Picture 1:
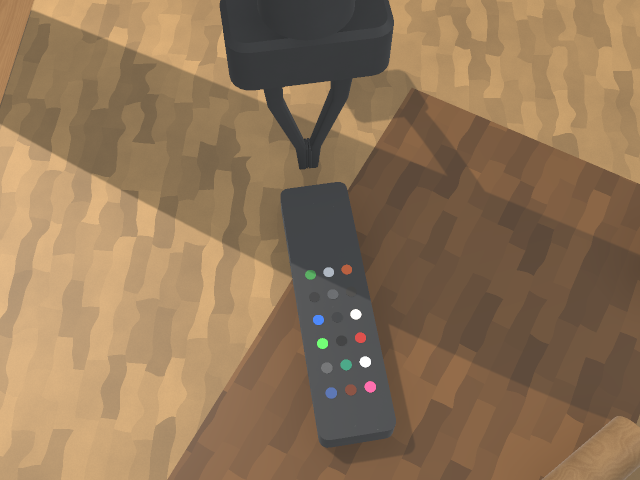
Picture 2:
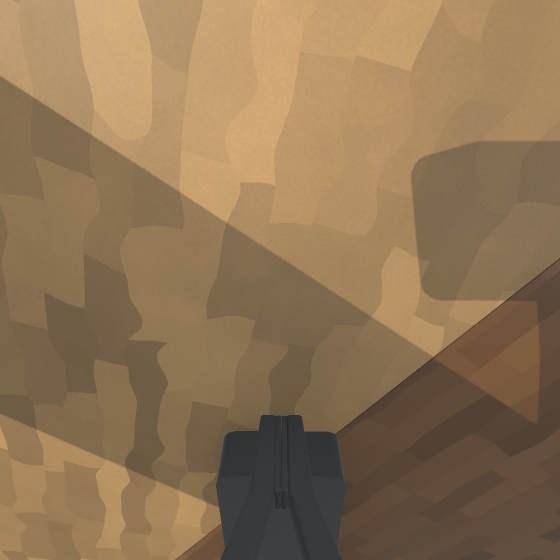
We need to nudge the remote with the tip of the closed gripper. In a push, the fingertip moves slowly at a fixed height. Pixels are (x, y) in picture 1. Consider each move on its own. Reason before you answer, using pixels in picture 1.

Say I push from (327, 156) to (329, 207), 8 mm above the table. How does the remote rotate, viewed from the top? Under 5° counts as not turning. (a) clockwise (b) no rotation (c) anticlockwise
Center of mass: (333, 305)
The line of the push goes through the center of mass.
That leaves almost no lever to turn it.
Answer: b

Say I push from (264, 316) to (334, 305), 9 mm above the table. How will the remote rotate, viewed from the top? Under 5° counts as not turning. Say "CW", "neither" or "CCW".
Center of mass: (333, 305)
The line of the push goes through the center of mass.
That leaves almost no lever to turn it.
Answer: neither

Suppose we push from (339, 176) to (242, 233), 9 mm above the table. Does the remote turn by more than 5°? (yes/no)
Center of mass: (333, 305)
Looking along the push, its line passes 79 mm right of the center of mass.
Pushing on the right turns it counterclockwise.
Answer: yes

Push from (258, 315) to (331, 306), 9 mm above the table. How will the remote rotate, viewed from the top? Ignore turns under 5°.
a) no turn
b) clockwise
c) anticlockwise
Center of mass: (333, 305)
The line of the push goes through the center of mass.
That leaves almost no lever to turn it.
Answer: a
